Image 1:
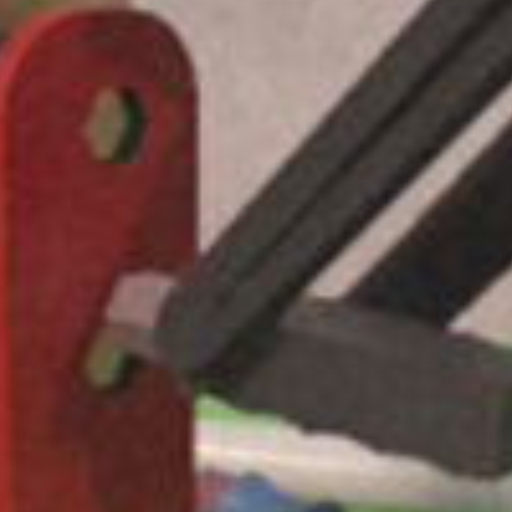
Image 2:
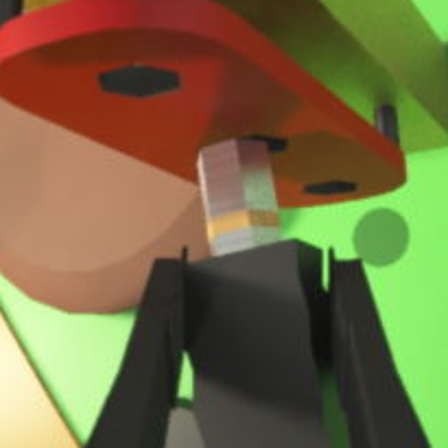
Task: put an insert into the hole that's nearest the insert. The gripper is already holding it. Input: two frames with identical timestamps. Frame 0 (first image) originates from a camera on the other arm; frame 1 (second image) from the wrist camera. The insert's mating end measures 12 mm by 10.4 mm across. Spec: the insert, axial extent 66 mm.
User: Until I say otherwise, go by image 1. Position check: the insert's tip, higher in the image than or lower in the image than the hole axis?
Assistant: higher
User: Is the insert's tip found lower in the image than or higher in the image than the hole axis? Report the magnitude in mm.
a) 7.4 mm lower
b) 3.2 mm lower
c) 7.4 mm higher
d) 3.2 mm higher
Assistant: c
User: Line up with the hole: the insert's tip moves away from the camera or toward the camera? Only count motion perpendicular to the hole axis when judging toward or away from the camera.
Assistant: away
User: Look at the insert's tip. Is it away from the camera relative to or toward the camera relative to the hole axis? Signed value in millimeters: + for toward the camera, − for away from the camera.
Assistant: 3.5
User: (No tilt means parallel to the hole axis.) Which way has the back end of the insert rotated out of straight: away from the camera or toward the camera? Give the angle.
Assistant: Away from the camera, 7°
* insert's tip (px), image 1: [131, 309]
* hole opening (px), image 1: [119, 359]
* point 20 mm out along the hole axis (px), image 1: [216, 389]
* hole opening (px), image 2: [254, 146]
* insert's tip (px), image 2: [230, 150]
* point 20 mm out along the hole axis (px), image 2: [259, 264]
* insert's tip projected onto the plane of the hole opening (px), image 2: [230, 133]
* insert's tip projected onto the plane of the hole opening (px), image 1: [118, 306]
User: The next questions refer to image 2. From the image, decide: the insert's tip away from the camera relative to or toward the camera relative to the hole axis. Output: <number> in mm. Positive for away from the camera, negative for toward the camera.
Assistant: -7.2
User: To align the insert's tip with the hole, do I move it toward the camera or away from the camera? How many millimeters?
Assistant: away, 7.2 mm
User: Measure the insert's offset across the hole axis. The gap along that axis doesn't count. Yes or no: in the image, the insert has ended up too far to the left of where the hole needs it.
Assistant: Yes
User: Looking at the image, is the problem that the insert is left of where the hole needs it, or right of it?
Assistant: It's left of it.
